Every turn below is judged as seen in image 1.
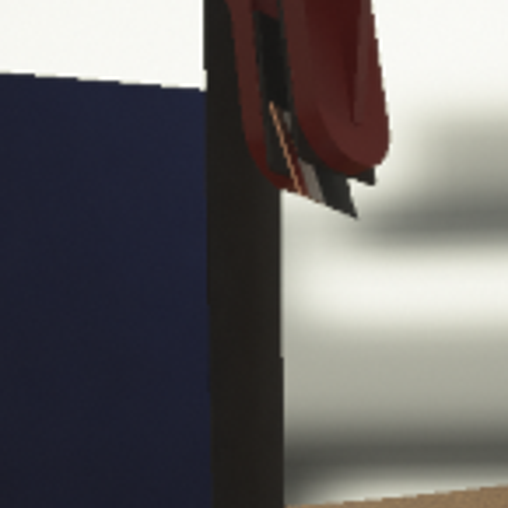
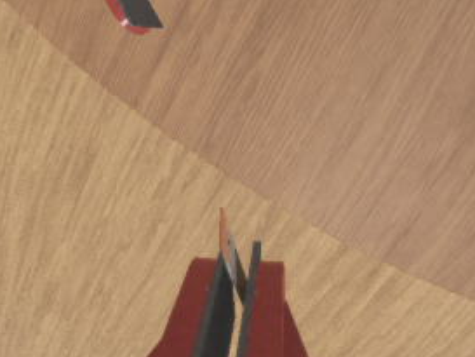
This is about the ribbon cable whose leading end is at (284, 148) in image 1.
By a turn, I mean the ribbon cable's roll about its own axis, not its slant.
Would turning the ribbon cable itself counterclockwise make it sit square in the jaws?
No

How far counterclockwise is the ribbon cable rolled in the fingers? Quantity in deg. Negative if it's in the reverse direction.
8

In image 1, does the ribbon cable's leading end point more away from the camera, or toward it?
Toward

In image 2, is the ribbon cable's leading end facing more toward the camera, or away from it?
Toward
